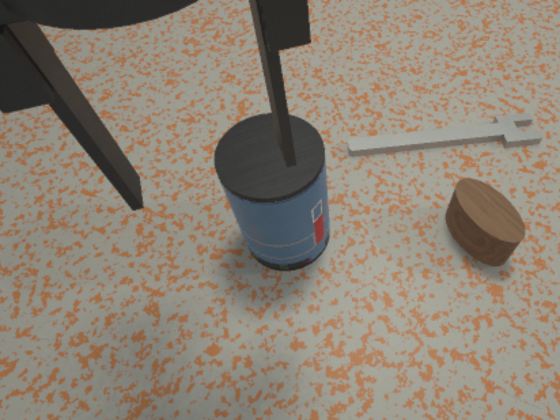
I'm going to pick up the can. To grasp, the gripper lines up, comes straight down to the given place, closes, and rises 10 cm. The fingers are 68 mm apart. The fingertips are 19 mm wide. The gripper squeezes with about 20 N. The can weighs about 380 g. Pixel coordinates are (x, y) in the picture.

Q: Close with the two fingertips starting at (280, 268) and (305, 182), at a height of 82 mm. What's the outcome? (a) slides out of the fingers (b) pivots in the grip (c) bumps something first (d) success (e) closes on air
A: c
